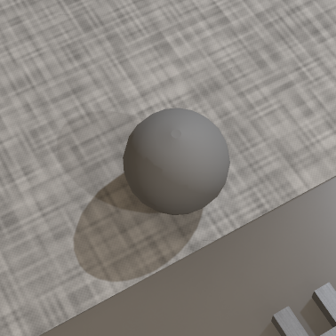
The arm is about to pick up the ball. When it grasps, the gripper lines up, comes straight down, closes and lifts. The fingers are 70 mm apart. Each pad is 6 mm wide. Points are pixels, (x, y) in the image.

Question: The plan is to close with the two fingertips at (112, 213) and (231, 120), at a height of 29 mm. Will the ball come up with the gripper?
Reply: Yes.
